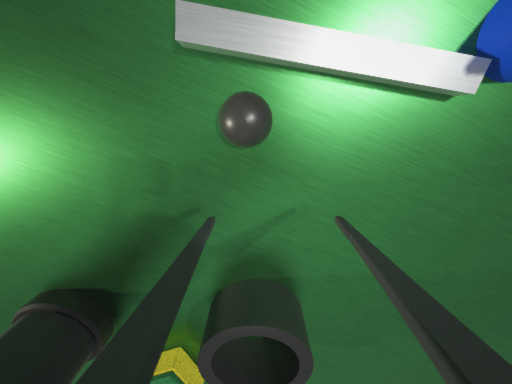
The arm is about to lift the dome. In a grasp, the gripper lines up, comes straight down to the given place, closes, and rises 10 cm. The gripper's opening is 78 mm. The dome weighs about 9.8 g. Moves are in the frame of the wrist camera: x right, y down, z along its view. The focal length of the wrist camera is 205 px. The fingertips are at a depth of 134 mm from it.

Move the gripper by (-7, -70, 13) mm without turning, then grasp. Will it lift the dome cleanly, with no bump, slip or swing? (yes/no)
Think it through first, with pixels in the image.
Open fingertips: (209, 118) and (318, 117)
Their height above the table: 3 mm
Way in: clear.
The fingers overlap it by 17 mm from their tips.
Width at the pads: 38 mm
Once gripped, the pads press on it about 15° from head-on.
Weight: about 9.8 g
Center of mass: (244, 121), 2 mm horizontally from the middle of where it's gripped
The pads can hold that.
Answer: yes
